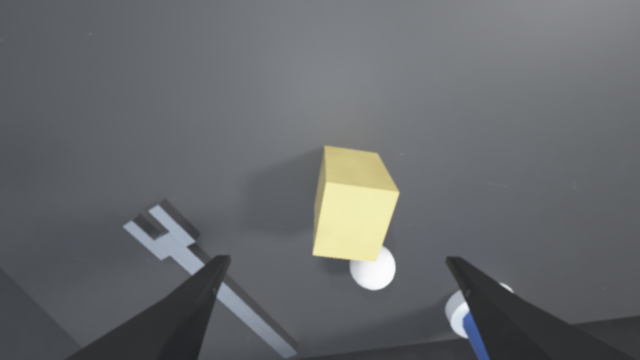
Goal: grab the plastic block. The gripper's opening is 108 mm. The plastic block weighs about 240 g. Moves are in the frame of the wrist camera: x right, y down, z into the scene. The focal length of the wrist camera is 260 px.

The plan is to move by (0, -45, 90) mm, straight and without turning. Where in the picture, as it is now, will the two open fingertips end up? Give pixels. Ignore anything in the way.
(267, 173) and (394, 174)

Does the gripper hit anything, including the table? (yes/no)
no

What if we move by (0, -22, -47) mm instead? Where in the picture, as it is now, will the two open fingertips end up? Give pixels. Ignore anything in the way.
(181, 231) and (515, 233)

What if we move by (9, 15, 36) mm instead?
(263, 263) and (431, 264)
